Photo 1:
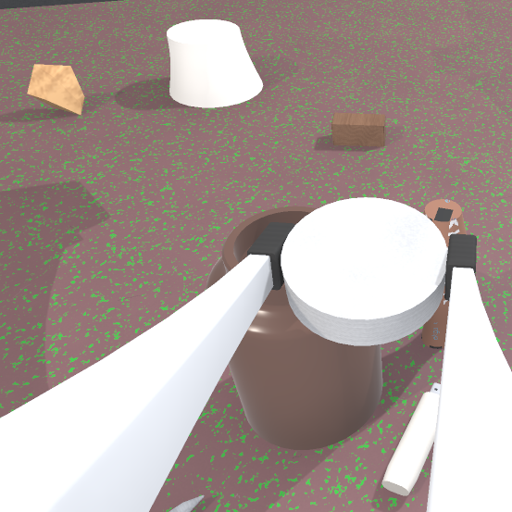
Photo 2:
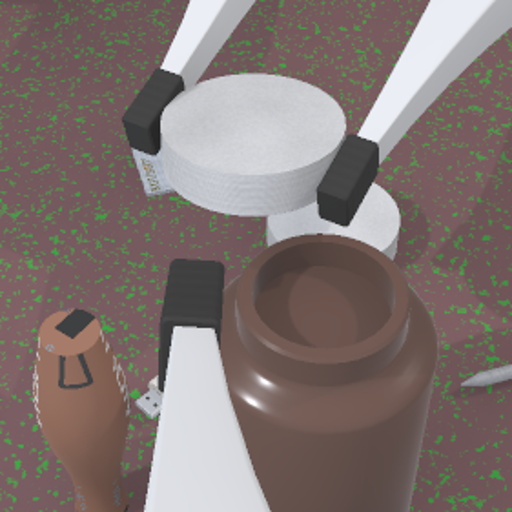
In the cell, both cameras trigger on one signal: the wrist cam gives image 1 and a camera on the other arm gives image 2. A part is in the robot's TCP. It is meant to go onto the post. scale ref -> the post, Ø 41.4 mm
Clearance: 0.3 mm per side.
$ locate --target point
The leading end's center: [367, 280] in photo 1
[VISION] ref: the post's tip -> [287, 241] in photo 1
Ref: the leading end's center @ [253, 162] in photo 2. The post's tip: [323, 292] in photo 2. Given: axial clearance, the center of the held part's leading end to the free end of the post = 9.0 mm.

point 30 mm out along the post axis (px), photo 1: [273, 166]
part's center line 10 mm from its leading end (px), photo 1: [366, 257]
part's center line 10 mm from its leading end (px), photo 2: [253, 128]
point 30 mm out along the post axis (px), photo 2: [329, 199]
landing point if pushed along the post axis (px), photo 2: [253, 188]
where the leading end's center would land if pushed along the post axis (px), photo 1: [368, 301]
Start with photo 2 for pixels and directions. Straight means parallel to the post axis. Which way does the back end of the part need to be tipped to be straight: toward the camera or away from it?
The back end needs to be tipped toward the camera.
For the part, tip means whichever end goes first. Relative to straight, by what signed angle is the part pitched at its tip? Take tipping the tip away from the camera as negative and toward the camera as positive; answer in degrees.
+6.5°
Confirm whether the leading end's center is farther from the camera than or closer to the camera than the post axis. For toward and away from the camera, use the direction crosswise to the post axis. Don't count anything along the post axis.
farther
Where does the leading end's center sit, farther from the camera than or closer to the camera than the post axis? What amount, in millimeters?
35.6 mm farther
